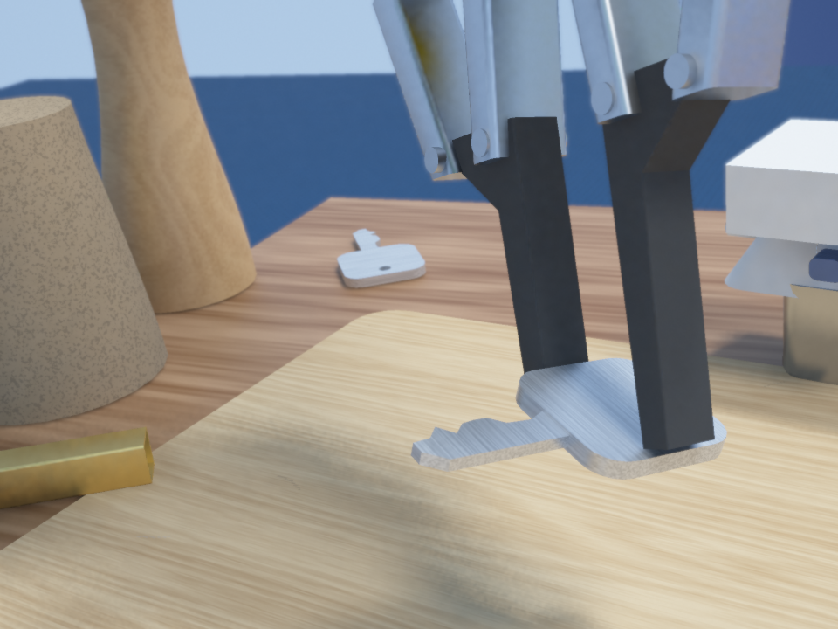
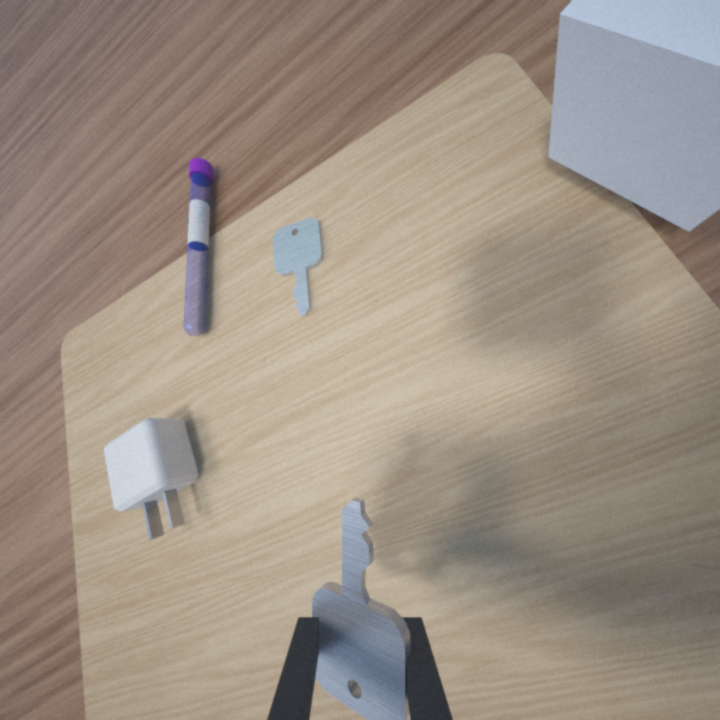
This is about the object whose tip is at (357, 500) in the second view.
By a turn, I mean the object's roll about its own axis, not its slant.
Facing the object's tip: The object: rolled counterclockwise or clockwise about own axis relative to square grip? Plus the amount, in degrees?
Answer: 32° clockwise
